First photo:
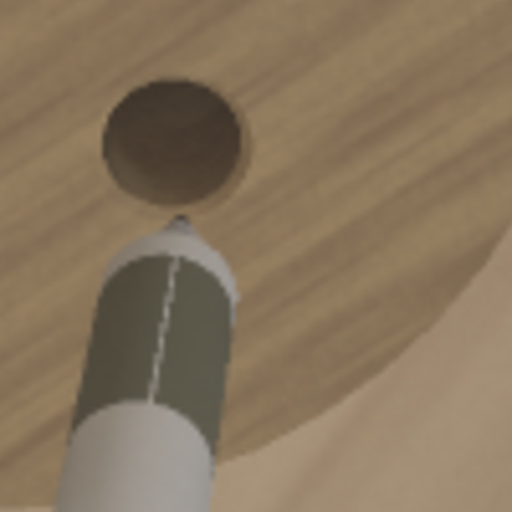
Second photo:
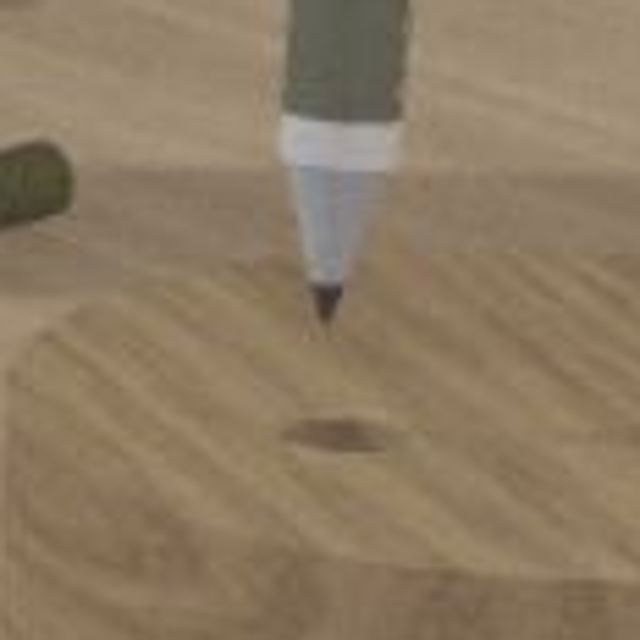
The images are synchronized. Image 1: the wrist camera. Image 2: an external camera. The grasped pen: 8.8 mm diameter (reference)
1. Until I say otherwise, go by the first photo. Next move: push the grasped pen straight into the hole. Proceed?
No. Swing the grasped pen's back end 7° right, pivoting on its leading end. Move the grasped pen 1.8 mm toward the camera. Then slide it straight in.
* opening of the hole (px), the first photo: [172, 147]
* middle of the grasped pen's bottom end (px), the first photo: [181, 220]
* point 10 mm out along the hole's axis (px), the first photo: [180, 208]
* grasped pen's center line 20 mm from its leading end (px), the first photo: [159, 350]
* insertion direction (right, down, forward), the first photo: [-0.04, -0.31, 0.95]
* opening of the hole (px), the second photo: [344, 428]
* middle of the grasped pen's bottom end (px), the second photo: [324, 321]
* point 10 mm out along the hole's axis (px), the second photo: [350, 298]
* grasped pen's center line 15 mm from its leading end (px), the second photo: [341, 118]
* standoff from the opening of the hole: 8.1 mm
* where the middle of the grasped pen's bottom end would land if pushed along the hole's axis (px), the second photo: [320, 427]
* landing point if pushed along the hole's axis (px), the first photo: [175, 171]
